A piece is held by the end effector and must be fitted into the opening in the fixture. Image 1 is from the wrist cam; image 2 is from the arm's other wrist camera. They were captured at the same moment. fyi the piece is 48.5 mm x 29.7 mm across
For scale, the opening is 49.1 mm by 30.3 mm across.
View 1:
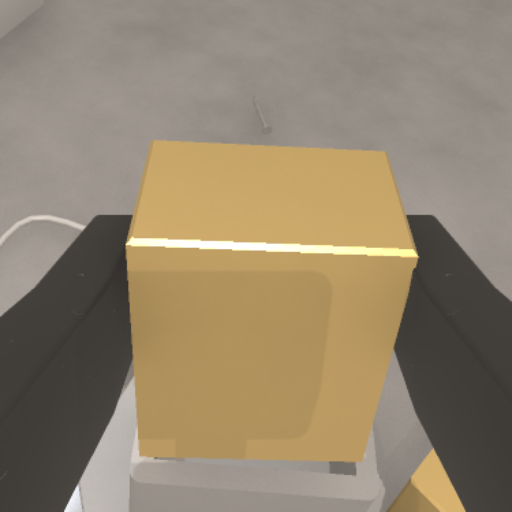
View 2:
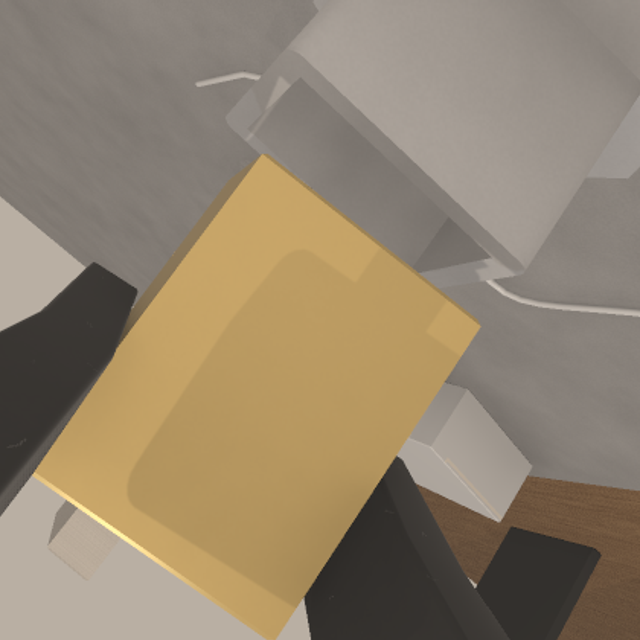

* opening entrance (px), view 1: (258, 404)
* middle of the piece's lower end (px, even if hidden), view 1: (251, 399)
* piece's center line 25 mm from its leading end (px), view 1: (258, 329)
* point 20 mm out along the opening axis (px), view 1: (269, 365)
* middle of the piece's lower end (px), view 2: (345, 243)
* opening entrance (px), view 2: (359, 188)
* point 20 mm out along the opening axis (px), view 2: (303, 261)
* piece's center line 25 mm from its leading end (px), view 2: (270, 350)
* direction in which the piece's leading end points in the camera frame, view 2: [0.59, -0.79, 0.15]
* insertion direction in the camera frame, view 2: [0.61, -0.74, 0.29]
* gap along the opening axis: 13.5 mm
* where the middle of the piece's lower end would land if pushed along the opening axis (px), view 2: (384, 192)
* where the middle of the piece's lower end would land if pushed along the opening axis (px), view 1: (244, 424)

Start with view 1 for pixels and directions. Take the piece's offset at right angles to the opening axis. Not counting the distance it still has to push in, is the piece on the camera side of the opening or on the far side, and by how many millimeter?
On the camera side, 5.9 mm.

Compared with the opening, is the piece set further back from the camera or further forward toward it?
Further forward

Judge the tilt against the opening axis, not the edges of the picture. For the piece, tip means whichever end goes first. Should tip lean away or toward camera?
away

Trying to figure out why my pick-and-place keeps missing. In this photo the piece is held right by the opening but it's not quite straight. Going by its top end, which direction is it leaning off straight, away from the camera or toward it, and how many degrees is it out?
Away from the camera, 7°

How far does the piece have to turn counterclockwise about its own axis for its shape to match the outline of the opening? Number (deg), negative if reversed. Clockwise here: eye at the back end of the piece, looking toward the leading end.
-1

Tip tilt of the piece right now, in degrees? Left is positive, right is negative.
-6°
